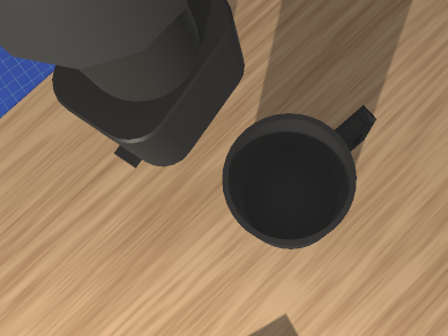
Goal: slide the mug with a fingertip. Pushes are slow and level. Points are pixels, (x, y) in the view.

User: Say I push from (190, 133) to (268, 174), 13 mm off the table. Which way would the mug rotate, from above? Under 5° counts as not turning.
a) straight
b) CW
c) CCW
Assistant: a

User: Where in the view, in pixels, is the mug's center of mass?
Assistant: (296, 184)

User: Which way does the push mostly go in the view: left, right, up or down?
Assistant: right
